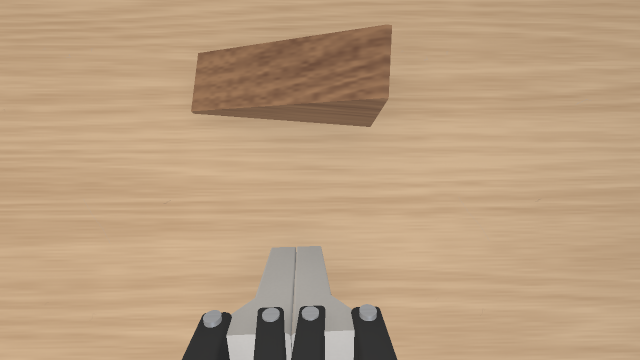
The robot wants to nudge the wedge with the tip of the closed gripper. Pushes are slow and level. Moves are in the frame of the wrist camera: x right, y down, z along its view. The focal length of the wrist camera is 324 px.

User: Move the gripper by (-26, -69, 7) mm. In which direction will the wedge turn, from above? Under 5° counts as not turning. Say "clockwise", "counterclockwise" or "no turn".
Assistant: clockwise

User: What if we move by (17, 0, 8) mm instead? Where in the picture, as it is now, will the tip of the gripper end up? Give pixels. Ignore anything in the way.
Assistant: (339, 263)

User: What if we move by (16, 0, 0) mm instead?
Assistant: (339, 268)
